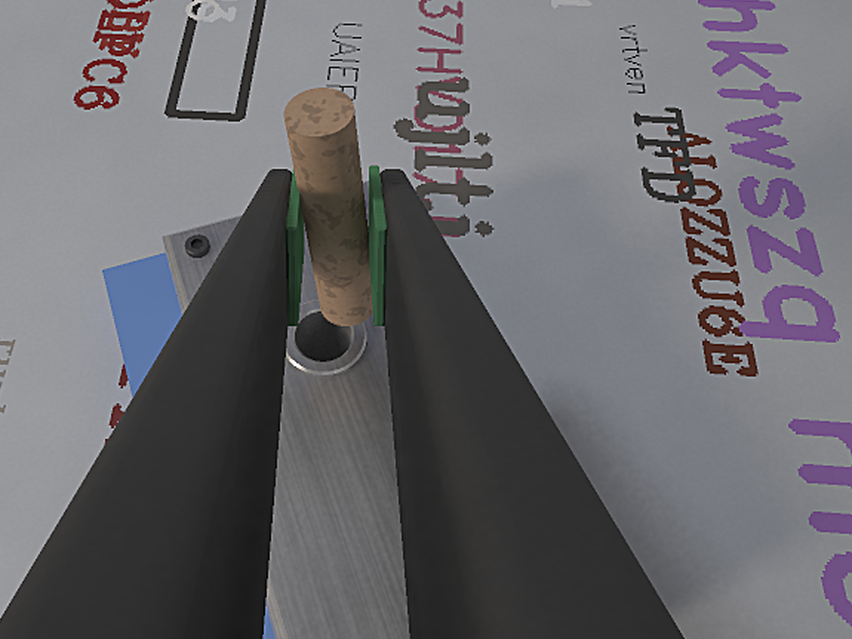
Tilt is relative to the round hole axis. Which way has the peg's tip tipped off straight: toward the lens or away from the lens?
Toward the lens, by 4°.

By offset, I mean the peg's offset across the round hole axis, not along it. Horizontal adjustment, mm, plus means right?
-4 mm

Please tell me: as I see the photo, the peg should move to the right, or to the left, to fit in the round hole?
To the left

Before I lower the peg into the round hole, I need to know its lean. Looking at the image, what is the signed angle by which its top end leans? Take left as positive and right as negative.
6°

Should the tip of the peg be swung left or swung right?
It should be swung left.
